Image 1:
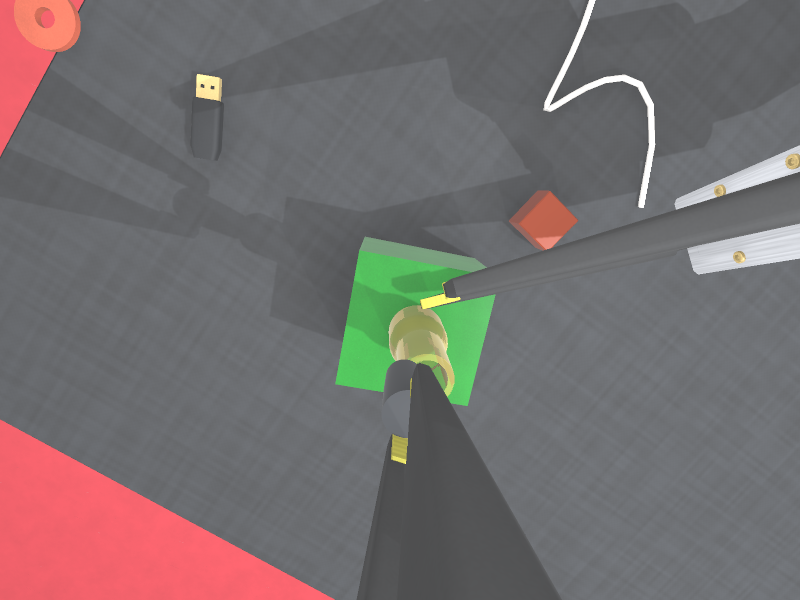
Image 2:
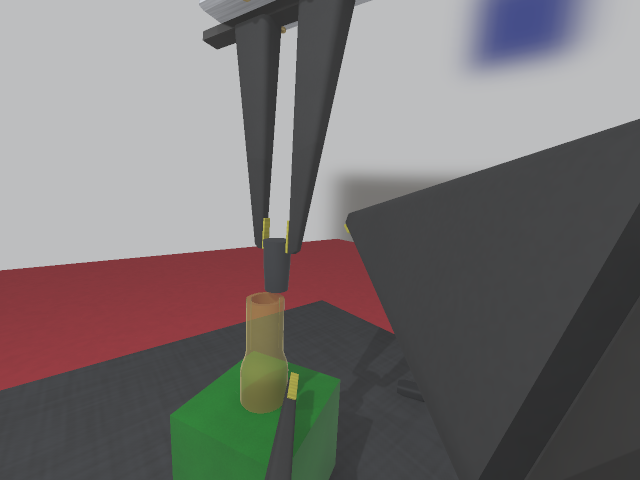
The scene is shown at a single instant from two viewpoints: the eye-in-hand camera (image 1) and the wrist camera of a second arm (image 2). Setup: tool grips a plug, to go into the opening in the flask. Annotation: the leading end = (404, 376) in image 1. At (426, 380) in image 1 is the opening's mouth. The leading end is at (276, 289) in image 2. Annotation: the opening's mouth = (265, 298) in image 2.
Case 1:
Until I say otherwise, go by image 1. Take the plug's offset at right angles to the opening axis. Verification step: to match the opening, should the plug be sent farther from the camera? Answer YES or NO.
YES
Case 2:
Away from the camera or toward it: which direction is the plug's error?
Toward the camera.
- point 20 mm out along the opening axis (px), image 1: (432, 405)
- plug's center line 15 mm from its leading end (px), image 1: (405, 394)
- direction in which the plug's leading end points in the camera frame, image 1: [-0.05, -0.23, 0.97]
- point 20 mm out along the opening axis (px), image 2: (265, 263)
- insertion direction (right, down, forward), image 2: [-0.04, 0.99, 0.16]
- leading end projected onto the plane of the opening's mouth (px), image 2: (276, 294)
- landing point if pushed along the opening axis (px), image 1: (403, 373)
